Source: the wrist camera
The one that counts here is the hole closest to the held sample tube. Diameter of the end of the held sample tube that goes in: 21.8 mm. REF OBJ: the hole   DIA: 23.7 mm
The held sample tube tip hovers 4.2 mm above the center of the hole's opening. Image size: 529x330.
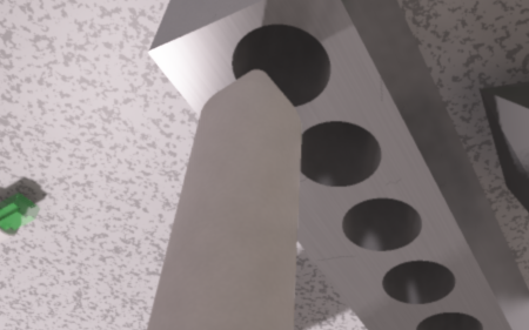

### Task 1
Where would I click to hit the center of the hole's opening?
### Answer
(281, 68)
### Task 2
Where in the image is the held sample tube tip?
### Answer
(257, 79)
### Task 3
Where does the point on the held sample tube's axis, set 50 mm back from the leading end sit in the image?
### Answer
(236, 228)
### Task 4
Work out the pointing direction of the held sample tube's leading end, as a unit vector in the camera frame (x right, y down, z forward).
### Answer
[0.00, -0.67, 0.75]
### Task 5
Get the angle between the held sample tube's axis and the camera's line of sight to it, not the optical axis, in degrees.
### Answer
32°
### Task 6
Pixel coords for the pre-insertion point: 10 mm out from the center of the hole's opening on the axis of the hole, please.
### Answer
(277, 93)
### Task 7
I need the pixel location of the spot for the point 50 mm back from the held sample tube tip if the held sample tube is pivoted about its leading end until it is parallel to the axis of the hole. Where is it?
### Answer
(225, 242)
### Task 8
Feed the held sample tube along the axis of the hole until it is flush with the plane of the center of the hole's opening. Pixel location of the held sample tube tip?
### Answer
(259, 69)
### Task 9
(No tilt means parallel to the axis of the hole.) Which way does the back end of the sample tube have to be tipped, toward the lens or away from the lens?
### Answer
Away from the lens
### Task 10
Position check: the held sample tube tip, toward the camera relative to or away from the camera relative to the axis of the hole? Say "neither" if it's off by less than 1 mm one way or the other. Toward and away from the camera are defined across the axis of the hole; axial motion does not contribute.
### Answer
away
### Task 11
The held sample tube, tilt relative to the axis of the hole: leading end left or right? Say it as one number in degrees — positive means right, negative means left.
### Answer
-2
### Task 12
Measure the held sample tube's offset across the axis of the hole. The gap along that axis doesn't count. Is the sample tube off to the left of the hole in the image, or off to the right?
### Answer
It's off to the left.
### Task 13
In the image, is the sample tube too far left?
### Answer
Yes
